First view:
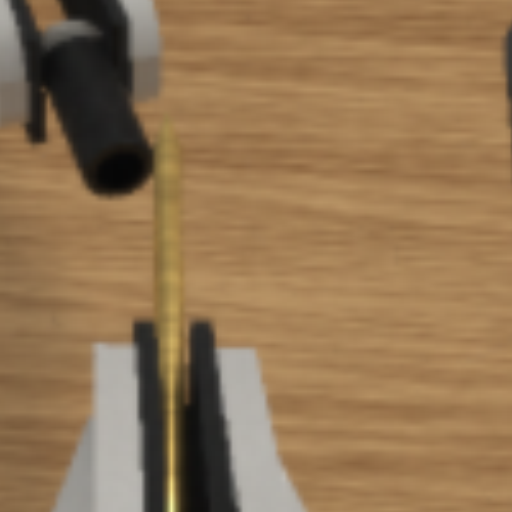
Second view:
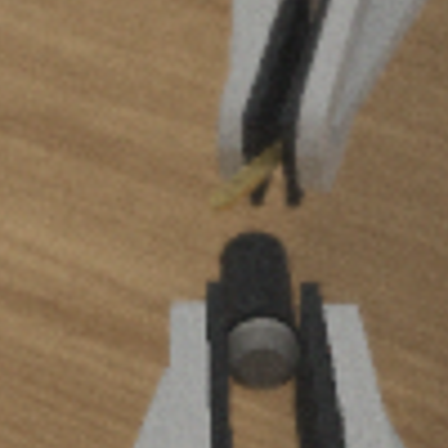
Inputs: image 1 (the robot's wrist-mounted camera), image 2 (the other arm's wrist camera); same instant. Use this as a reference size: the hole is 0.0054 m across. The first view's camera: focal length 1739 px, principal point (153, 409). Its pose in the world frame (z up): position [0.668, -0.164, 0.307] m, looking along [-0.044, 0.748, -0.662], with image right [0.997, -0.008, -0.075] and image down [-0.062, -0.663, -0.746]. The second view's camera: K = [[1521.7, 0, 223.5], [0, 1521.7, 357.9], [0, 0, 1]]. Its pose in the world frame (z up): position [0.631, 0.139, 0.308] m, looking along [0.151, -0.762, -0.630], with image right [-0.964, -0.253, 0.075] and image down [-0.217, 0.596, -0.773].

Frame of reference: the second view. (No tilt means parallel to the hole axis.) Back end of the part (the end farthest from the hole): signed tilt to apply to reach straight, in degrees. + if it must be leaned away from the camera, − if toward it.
-15°
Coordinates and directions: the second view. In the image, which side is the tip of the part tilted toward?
Left
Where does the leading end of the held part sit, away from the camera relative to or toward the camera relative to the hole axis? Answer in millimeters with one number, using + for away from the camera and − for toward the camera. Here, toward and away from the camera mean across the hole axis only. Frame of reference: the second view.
-6.9
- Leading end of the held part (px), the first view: (167, 115)
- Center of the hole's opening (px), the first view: (119, 170)
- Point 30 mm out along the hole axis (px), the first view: (204, 364)
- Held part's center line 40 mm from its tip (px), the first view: (170, 453)
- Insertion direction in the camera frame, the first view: [-0.28, -0.71, 0.65]
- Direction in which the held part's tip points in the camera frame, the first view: [0.00, -0.88, 0.48]
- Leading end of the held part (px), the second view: (211, 209)
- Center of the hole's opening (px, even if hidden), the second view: (253, 259)
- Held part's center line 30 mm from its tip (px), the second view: (266, 163)
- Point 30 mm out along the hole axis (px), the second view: (244, 154)
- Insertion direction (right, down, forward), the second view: [0.02, 0.53, -0.85]
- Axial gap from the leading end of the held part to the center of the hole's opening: 0.2 mm
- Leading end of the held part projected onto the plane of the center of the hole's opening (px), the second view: (211, 210)
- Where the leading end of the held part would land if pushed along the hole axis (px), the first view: (166, 113)
